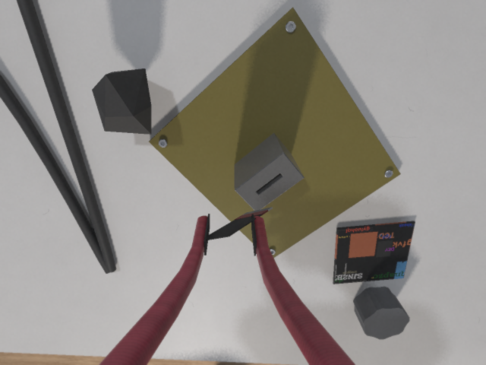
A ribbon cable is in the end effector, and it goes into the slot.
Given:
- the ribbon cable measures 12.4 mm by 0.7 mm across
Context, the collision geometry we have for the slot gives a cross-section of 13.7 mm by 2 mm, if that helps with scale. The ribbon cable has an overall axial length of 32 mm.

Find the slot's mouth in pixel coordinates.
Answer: (269, 184)
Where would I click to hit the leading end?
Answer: (259, 210)
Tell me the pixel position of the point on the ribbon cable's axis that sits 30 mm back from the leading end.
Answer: (217, 236)
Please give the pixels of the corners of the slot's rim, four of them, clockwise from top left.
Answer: (256, 191), (280, 173), (282, 176), (258, 194)
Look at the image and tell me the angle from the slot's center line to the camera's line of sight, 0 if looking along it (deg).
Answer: 26 deg
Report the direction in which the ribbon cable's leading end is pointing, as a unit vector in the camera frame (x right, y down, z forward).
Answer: [0.50, -0.20, 0.84]
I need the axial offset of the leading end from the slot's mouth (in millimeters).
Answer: 14.5 mm
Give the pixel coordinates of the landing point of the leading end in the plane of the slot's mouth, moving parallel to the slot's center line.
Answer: (256, 194)
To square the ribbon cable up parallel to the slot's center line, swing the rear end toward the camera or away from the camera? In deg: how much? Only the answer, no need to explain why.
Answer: Away, 19 deg
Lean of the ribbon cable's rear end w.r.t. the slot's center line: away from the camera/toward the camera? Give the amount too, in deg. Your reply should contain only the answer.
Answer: Toward, 19 deg
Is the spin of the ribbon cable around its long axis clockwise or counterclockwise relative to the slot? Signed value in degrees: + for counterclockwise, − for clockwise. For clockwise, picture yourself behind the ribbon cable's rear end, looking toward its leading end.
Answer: -17
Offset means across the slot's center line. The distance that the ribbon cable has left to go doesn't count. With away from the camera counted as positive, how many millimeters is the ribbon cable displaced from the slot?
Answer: 3.7 mm
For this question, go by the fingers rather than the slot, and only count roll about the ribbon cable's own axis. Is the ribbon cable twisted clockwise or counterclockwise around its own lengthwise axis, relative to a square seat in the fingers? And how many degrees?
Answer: Counterclockwise, 22 deg
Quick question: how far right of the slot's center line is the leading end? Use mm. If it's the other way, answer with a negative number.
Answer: -6.6
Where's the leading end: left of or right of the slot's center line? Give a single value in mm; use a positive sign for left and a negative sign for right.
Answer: +6.6
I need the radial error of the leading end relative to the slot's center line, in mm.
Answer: 7.5 mm
